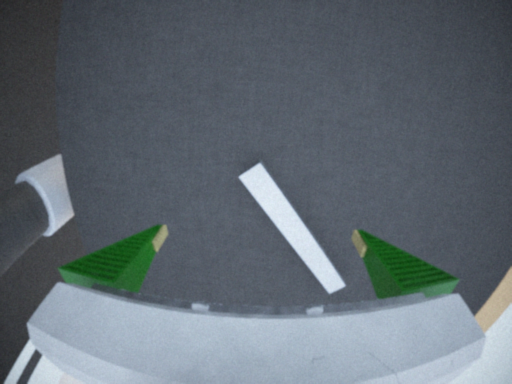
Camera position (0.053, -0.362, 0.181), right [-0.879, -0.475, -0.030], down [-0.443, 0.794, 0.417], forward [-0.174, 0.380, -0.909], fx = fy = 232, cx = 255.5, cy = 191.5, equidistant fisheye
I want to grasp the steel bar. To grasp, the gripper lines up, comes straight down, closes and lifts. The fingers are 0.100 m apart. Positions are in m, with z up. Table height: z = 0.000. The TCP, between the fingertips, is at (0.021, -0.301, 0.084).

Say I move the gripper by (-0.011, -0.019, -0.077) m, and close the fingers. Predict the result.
A finger catches its edge, and pushes it aside.

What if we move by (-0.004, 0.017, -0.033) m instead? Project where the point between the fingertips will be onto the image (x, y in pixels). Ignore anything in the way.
(253, 226)

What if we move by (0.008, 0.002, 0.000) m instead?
(244, 231)

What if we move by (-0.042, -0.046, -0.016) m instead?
(363, 186)
